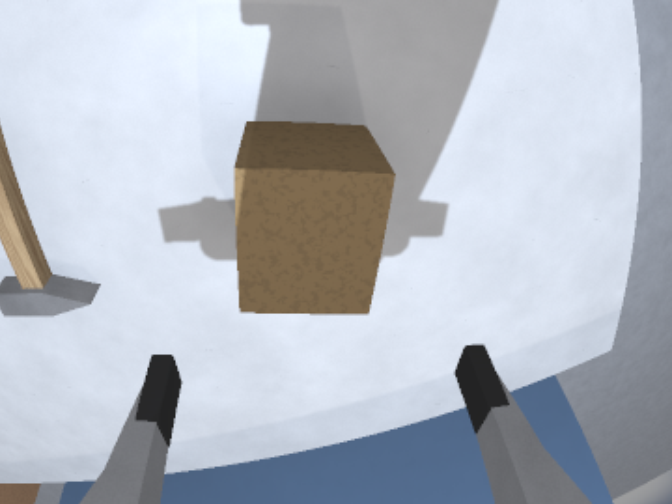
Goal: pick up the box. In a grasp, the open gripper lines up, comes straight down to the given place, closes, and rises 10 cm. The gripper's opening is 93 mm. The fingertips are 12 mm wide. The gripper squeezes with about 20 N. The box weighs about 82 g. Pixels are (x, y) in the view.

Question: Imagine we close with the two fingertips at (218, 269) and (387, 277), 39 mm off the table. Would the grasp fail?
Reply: No
